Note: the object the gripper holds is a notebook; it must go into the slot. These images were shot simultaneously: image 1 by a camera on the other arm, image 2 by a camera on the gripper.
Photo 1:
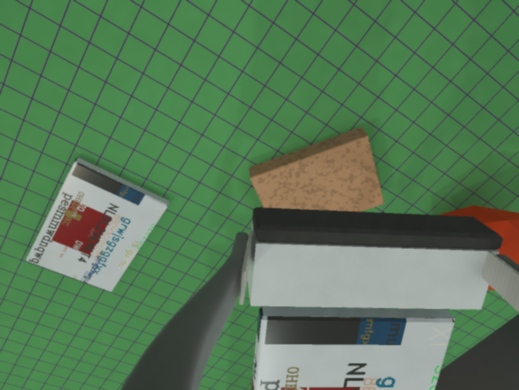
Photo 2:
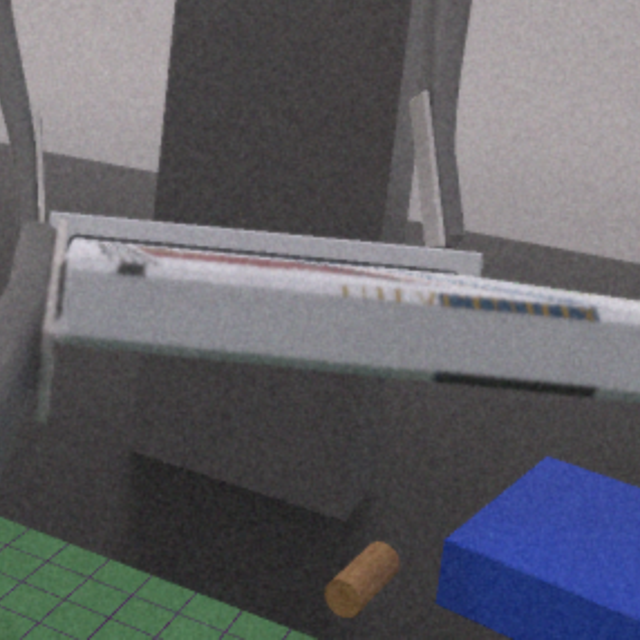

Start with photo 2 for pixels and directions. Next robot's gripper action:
It's lined up and straight, so slide it straight in.
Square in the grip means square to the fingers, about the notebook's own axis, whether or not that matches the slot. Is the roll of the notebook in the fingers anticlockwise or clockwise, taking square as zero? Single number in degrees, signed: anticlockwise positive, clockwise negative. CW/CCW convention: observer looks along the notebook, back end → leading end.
0
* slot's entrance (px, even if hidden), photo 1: [361, 294]
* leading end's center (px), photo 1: [358, 312]
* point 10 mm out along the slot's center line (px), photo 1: [356, 319]
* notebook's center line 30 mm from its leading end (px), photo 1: [344, 382]
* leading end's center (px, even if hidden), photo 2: [268, 278]
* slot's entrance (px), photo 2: [261, 277]
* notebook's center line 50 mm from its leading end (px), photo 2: [335, 299]
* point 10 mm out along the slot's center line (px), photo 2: [271, 280]
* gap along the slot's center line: 7 mm
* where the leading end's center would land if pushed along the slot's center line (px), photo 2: [261, 276]
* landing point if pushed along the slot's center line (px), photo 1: [361, 294]
